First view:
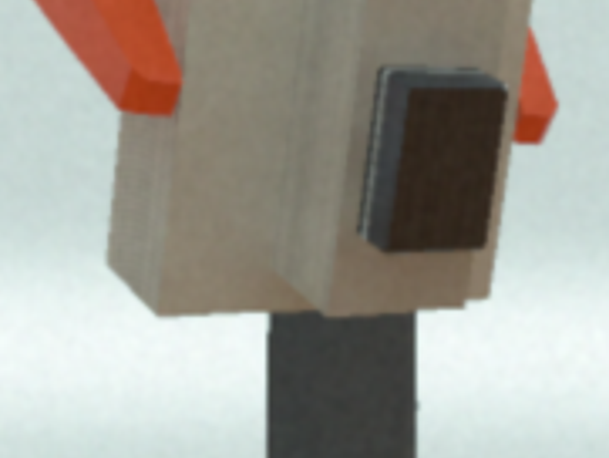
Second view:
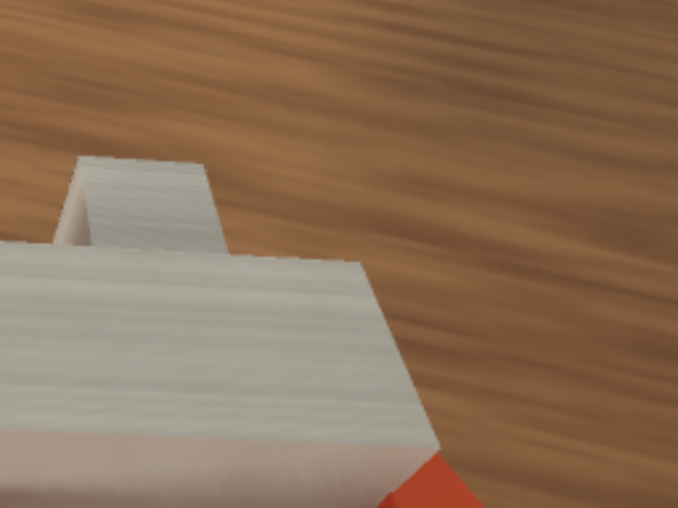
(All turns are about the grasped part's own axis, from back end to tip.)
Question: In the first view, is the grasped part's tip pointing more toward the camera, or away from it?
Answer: toward
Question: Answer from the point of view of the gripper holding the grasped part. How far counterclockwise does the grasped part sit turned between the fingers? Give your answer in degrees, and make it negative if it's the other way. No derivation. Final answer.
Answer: -4
